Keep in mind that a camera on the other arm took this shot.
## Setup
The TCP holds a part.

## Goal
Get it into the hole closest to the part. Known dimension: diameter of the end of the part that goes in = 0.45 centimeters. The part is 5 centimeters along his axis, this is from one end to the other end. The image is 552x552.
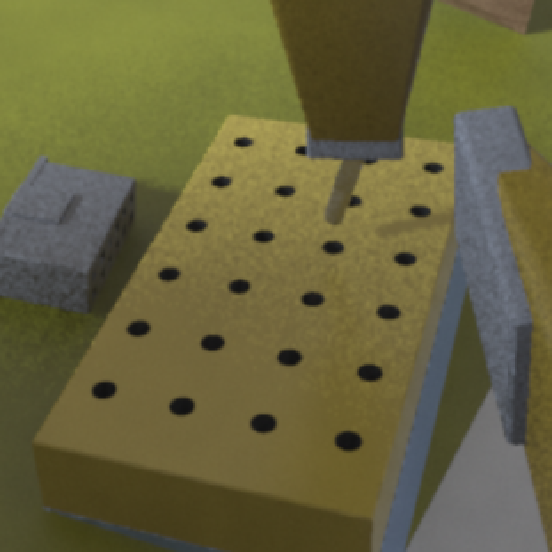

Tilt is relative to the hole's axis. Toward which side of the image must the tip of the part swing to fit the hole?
Right
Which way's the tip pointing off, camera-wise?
Away from the camera.
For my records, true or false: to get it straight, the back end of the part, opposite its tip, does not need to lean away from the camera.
False
